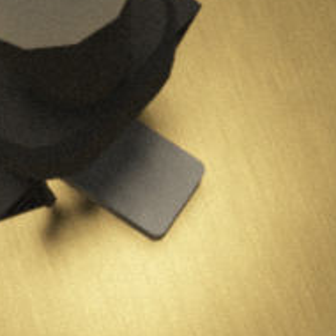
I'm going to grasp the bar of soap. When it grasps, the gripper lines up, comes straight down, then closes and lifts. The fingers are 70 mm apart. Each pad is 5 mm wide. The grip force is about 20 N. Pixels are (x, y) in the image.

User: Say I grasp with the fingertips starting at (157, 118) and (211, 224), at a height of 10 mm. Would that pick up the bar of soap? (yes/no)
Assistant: no
